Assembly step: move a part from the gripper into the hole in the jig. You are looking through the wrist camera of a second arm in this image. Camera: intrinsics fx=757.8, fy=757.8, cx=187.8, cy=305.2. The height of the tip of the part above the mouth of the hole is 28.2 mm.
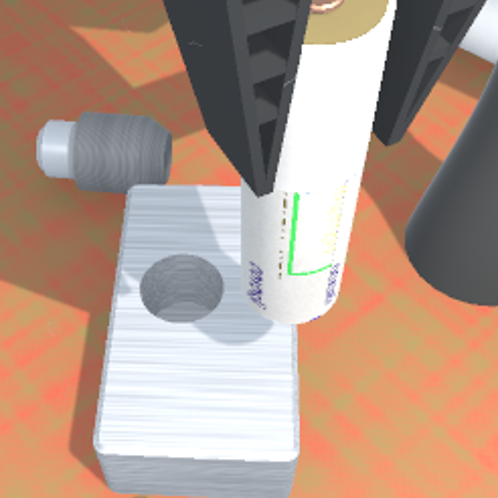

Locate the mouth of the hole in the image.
[181, 287]
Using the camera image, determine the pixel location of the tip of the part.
[289, 282]
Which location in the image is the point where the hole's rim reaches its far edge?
[183, 254]
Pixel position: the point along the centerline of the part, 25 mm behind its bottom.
[297, 208]
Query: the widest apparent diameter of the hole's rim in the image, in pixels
84
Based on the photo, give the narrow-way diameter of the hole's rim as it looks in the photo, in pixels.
68
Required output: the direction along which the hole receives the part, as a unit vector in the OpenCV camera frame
[0.04, 0.56, 0.83]
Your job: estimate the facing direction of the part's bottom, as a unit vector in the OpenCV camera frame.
[0.06, 0.53, 0.85]
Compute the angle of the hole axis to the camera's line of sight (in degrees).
35
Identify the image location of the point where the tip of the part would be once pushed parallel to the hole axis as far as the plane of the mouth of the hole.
[281, 349]
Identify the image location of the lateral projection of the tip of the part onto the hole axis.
[175, 217]
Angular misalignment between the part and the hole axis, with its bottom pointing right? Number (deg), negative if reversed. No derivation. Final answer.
1
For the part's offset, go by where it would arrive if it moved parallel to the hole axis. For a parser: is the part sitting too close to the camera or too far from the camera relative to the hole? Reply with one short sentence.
It is too close to the camera.
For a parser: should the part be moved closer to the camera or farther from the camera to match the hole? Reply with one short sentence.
It should be moved farther from the camera.
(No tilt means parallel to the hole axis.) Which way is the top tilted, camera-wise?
Toward the camera.
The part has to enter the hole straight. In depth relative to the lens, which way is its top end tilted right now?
Toward the lens
